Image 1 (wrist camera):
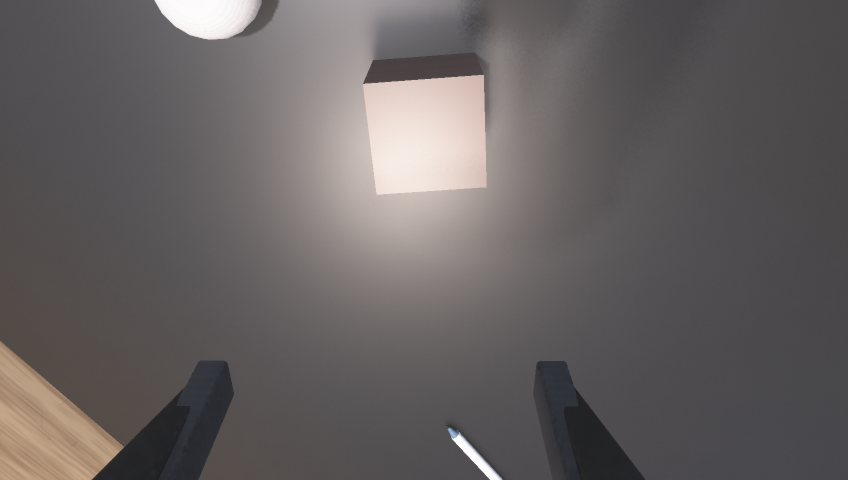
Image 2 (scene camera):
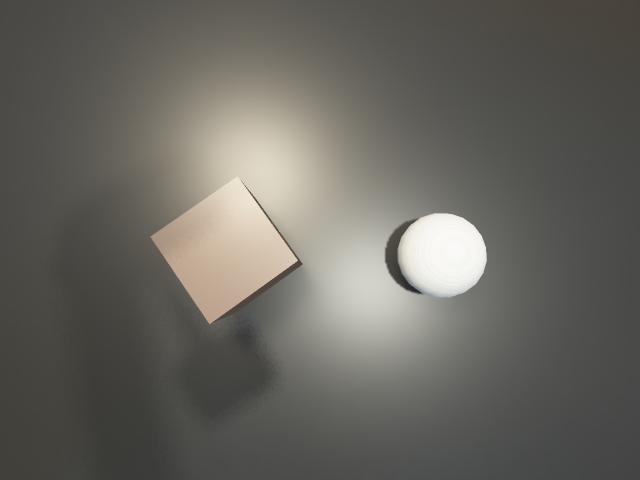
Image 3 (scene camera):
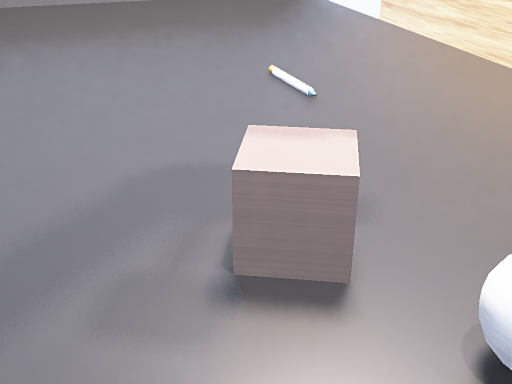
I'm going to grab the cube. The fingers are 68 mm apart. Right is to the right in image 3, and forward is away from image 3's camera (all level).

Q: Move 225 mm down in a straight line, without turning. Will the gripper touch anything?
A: Yes.
